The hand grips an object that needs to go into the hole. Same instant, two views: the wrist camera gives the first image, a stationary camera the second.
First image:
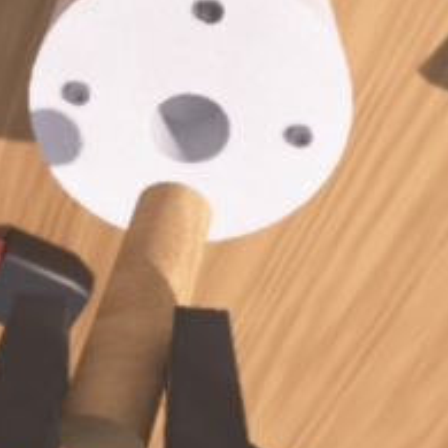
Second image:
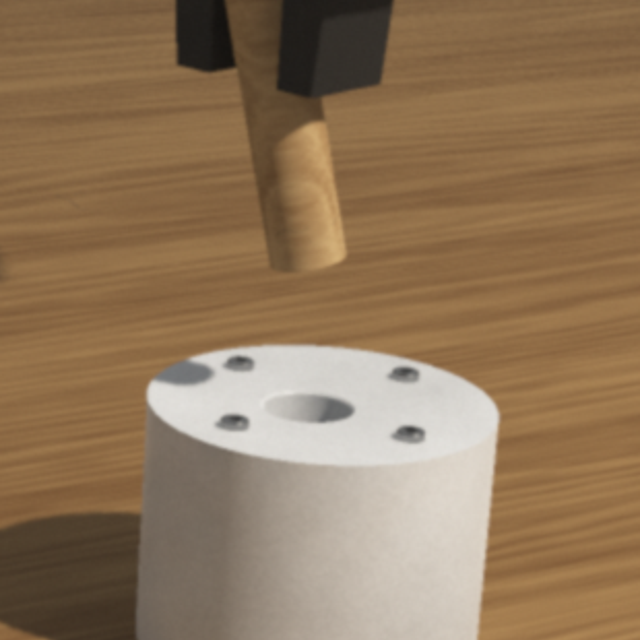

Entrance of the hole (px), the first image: [188, 130]
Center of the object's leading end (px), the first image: [174, 210]
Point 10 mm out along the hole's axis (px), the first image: [186, 162]
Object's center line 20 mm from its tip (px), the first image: [141, 312]
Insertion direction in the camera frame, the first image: [0.00, -0.67, 0.75]
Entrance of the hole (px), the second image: [307, 406]
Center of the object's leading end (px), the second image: [307, 260]
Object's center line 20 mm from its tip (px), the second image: [286, 127]
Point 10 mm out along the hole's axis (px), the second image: [312, 342]
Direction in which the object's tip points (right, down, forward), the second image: [0.17, 0.93, 0.31]
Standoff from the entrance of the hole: 22.4 mm
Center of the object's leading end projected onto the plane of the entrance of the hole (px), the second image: [297, 404]
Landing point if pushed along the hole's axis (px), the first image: [179, 132]
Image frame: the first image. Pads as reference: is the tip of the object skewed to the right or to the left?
Right
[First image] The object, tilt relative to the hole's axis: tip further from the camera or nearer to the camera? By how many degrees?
Nearer, 8°
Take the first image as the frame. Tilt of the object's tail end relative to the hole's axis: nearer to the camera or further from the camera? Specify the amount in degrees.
Further, 8°
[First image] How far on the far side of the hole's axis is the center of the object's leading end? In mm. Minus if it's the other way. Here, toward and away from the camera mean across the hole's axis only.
0.5
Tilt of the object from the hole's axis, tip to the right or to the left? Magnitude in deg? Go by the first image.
Right, 10°
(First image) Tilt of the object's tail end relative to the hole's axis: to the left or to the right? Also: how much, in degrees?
Left, 10°
